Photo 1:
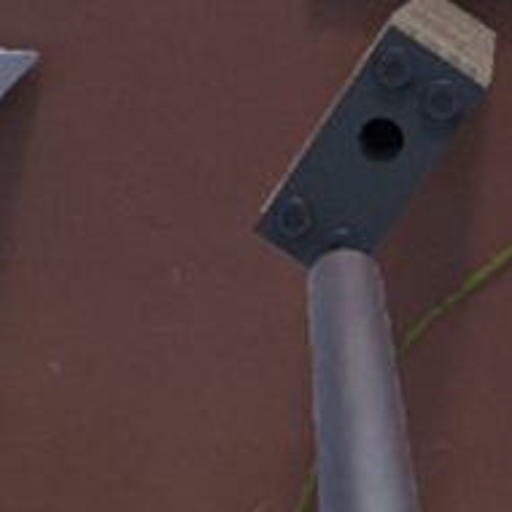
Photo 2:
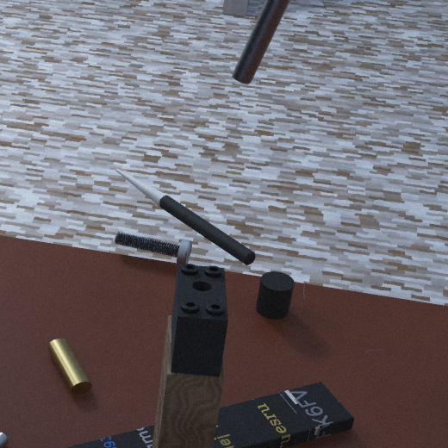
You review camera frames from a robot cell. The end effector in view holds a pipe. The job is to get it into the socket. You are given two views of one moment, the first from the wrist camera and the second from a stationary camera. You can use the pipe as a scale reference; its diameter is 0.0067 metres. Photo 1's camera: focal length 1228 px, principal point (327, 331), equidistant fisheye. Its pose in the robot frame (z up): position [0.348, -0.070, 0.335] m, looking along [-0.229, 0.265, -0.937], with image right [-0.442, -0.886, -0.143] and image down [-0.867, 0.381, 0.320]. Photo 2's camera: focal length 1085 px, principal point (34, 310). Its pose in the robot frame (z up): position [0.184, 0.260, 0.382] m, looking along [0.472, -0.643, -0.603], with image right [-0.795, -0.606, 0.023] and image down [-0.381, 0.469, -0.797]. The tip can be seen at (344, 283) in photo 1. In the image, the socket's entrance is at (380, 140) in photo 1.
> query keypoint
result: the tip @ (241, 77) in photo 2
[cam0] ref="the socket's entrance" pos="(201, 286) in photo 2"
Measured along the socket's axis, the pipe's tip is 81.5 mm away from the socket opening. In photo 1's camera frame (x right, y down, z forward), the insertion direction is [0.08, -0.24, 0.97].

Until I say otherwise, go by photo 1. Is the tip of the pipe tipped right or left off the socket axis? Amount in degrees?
left, 6.8°

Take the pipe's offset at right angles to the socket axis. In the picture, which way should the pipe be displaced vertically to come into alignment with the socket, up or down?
Up

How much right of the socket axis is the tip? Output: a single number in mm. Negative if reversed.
0.1

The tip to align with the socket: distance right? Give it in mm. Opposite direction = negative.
-0.1

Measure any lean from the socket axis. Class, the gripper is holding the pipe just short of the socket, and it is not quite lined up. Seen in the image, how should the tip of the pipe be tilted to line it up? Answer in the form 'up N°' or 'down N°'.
down 16.6°

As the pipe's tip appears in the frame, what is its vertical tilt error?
Tip tilted up

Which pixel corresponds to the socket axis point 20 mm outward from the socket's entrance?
(374, 152)

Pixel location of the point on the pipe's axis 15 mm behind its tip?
(354, 371)

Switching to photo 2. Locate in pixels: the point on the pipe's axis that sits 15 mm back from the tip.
(260, 38)

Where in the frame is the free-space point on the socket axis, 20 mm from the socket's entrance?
(208, 237)

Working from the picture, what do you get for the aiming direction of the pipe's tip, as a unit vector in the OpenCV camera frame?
[-0.27, 0.70, 0.66]

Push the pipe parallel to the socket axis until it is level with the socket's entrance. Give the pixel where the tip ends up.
(211, 293)

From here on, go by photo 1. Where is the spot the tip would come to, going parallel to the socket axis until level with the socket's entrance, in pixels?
(381, 179)

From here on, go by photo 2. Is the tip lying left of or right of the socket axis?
right

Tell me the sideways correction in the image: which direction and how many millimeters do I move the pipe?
Left, 3.9 mm
